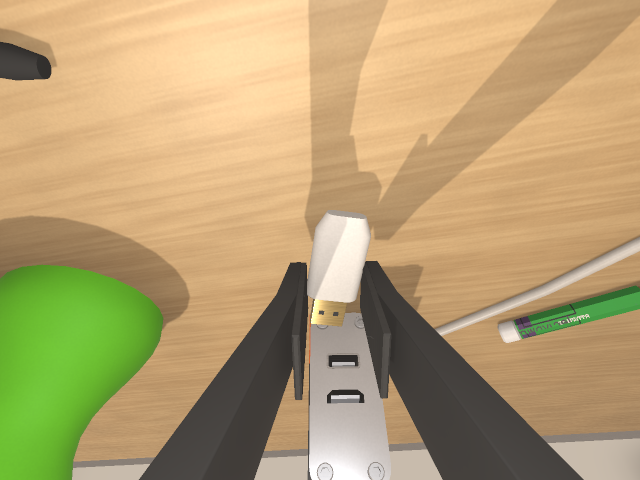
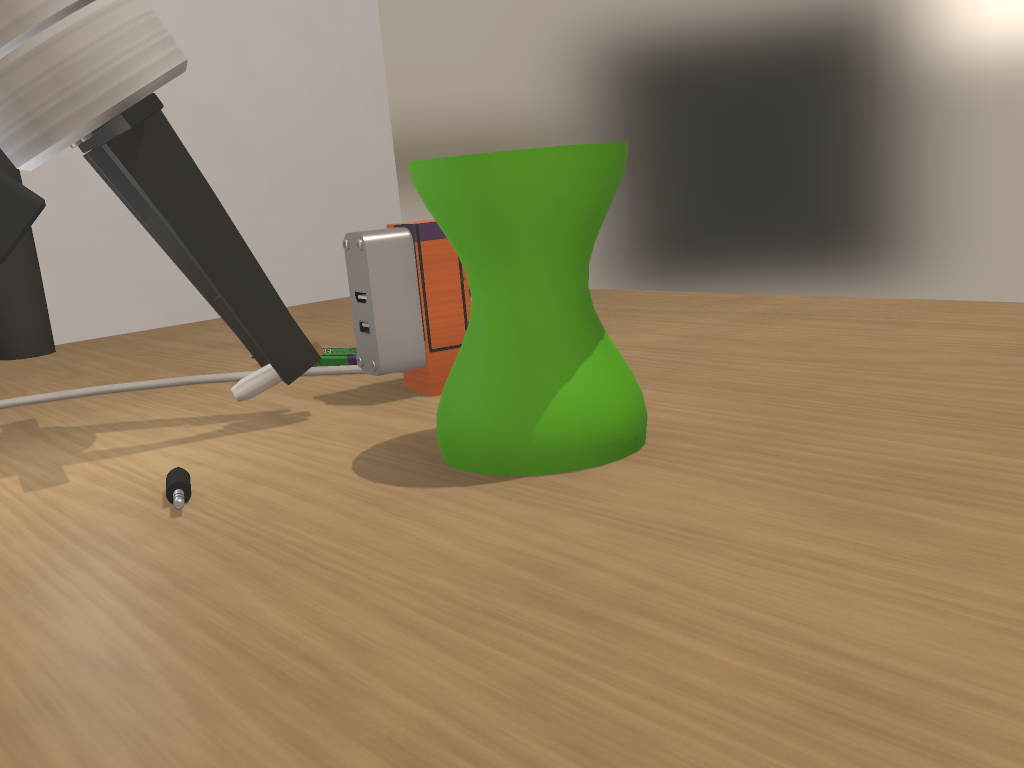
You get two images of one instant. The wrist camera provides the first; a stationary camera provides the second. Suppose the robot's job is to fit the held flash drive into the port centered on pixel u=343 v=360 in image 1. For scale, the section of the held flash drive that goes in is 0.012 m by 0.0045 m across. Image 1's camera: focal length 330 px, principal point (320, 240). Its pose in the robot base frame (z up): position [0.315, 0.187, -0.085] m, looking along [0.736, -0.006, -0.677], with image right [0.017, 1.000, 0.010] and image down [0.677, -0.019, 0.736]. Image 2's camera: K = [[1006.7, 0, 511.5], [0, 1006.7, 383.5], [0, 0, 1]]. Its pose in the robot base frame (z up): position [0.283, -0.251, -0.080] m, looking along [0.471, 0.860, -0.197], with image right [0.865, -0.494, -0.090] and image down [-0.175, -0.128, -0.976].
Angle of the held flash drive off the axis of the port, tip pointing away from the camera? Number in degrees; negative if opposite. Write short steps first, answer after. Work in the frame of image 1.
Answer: If it were straight, the held flash drive would be seen about 29° from end-on
It's seen about 51° from end-on
Its rear end leans 51 - 29 = 22° away from the camera, so its tip points towards the camera
Answer: -22

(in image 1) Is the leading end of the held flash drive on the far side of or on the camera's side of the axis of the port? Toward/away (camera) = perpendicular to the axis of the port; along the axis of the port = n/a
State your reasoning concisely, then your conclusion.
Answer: Image 1: tip at (325, 321), port at (343, 360)
Image 2: tip at (320, 347), port at (364, 327)
Let g be the gap along the axis, d the offset away from image 1's camera, and s the offset to the right in image 1
s ≈ -7.5 mm
In image 1 it looks 13.0 mm out along the axis: 0.39 g + 0.92 d + 0.06 s = 13.0
In image 2 it looks 21.0 mm out along the axis: 0.94 g + 0.07 d + 0.34 s = 21.0
Solving: g = 24.7 mm, d = 4.1 mm
Answer: far side

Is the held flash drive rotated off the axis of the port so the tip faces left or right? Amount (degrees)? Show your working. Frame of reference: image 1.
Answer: Tip at (325, 321)
30 mm back along its center line: (339, 251)
If it were straight, that would be at (325, 273)
The difference has a component of 12.8 px right
At about 3.09 px/mm, that's 12.8 / 3.09 = 4.1 mm
Its rear end leans asin(4.1 / 30) = 8° that way, so its tip points left
Answer: left, 8 degrees

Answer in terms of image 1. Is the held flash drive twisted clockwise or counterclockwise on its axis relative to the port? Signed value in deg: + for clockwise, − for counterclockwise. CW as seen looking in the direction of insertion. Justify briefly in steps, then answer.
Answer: Across its tip, its midline runs from (310, 320) to (341, 323)
Matched to the port, that would run from (310, 320) to (341, 323)
So it's rolled about 0°
Answer: 0

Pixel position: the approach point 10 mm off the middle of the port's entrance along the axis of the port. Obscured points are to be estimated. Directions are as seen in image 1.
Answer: (344, 350)

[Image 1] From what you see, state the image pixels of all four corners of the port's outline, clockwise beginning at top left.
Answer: (328, 355), (357, 354), (358, 366), (328, 366)

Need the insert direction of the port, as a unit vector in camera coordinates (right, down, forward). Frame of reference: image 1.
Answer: [0.02, 0.68, 0.74]

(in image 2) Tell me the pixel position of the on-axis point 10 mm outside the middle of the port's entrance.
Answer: (344, 330)

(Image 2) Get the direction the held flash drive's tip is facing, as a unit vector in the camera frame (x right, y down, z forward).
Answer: [0.84, -0.50, 0.21]

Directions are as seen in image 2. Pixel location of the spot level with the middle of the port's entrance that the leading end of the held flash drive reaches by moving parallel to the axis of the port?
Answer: (371, 338)

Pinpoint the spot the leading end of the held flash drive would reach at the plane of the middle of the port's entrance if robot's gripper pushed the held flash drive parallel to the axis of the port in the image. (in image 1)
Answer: (326, 350)

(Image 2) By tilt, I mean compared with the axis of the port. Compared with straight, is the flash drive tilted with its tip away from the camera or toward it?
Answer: It's tilted with its tip toward the camera.

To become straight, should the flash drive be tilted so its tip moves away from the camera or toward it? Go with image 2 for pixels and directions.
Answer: It should be tilted so its tip moves away from the camera.

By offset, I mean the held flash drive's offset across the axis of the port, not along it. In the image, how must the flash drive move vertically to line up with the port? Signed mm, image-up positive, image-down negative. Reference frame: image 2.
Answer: +5.8 mm

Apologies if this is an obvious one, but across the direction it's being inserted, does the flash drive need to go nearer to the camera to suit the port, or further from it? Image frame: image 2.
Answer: further

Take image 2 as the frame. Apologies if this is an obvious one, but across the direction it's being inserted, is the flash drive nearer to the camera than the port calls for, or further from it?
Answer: nearer
